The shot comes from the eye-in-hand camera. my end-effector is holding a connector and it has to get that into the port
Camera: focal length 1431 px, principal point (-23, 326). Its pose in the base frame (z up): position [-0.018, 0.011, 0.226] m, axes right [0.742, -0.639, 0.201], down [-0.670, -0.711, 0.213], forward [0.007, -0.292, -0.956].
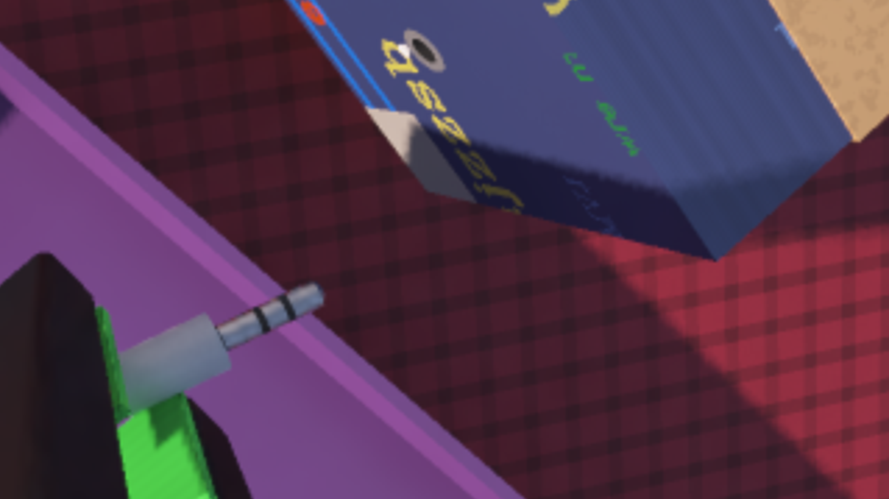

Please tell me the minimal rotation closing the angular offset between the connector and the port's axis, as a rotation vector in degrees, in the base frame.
[0, 7, 15]
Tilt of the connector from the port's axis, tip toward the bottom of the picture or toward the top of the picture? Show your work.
Tip at (321, 291)
20 mm back along its center line: (173, 361)
If it were straight, that would be at (200, 400)
The difference has a component of 46.9 px toward the top of the picture
At about 8.21 px/mm, that's 46.9 / 8.21 = 5.7 mm
Its back end leans asin(5.7 / 20) = 17° that way, so its tip points toward the bottom of the picture
Answer: Down
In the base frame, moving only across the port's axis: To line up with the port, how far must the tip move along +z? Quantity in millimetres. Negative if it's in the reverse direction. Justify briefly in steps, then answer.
Move toward the bottom of the picture ≈ -13.9 mm, along [0.00, -0.92, 0.39]
Move to the far side ≈ 11.8 mm, along [0.00, -0.39, -0.92]
z: -13.9 × 0.39 + 11.8 × -0.92 = -16.3 mm
Answer: -16.3
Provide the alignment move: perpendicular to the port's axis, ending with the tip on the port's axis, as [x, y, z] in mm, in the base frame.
[0.0, 8.2, -16.2]
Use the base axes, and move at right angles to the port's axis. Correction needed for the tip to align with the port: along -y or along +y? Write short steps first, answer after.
Move toward the bottom of the picture ≈ -13.9 mm, along [0.00, -0.92, 0.39]
Move to the far side ≈ 11.8 mm, along [0.00, -0.39, -0.92]
y: -13.9 × -0.92 + 11.8 × -0.39 = 8.2 mm
Answer: +y
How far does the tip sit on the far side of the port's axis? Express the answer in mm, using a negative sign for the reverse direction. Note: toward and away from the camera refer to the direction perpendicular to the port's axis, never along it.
-11.8
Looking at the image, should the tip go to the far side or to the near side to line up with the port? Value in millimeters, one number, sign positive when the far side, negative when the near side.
11.8
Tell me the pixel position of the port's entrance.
(424, 50)
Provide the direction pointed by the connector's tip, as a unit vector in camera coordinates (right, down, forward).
[0.90, -0.43, -0.03]
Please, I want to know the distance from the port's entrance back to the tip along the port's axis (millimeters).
34.1
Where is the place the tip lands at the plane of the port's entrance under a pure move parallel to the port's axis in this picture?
(526, 105)
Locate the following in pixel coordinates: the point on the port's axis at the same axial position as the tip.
(232, 223)
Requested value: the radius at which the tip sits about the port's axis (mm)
18.2
